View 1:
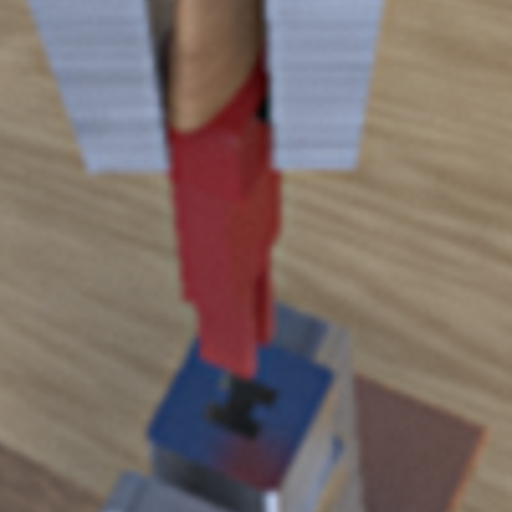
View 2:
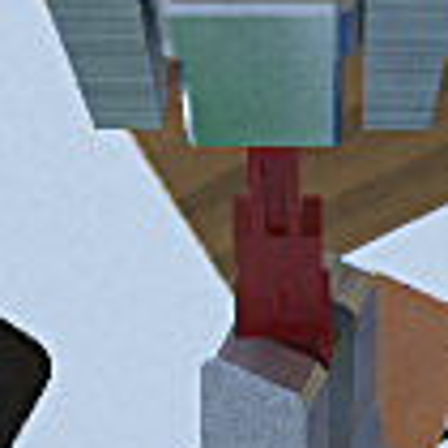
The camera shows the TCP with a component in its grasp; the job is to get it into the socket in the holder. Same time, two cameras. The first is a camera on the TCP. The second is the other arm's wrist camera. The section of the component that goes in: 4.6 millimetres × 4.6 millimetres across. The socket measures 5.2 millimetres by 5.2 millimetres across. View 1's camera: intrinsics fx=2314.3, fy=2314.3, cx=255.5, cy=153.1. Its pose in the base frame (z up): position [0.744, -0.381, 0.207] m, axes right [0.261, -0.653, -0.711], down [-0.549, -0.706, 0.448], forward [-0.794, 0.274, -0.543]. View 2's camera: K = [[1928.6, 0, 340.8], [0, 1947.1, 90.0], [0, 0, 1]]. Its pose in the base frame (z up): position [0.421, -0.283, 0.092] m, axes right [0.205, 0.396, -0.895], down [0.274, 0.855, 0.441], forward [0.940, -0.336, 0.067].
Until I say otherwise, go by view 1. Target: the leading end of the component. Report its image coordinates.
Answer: (237, 347)
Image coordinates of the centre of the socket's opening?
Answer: (240, 404)
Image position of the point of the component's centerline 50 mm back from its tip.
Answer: (218, 24)
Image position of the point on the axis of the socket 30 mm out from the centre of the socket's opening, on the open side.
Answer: (229, 249)
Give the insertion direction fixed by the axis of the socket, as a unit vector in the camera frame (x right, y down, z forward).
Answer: [0.02, 0.49, 0.87]
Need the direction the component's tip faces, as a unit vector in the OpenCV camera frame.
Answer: [0.02, 0.48, 0.88]
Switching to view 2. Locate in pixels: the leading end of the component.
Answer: (272, 143)
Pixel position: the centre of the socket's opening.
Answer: (266, 78)
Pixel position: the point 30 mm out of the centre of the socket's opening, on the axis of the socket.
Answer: (277, 229)
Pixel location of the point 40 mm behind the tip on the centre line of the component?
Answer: (283, 314)
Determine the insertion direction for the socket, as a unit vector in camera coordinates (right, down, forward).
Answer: [0.00, -0.48, -0.88]
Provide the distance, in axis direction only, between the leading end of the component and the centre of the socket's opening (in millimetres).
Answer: 12 mm
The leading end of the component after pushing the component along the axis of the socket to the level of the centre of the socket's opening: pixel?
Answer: (268, 78)
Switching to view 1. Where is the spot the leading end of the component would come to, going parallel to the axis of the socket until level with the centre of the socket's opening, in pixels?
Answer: (241, 403)
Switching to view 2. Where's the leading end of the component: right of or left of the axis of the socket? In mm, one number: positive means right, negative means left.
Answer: 0
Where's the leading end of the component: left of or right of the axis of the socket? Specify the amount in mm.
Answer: 0 mm
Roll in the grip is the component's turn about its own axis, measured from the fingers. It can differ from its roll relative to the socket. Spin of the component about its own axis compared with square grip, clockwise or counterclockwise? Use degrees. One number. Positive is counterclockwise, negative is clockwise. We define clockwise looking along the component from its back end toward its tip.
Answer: -26
